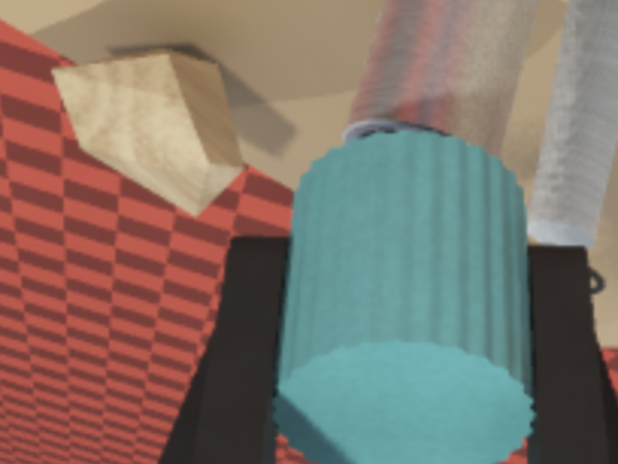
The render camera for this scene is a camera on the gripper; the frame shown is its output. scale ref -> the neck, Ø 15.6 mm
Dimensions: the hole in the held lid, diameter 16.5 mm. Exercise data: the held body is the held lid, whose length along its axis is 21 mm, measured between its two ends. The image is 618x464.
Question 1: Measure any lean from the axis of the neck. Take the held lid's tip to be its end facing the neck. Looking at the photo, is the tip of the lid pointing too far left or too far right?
It's pointing too far left.
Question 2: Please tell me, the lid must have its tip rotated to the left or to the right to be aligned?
To the right.
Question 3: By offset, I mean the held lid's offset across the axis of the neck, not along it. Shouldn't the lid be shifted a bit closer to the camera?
No
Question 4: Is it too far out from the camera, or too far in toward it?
Too far in toward the camera, 8 mm.
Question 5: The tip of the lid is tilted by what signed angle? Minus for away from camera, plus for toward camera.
-18.6°
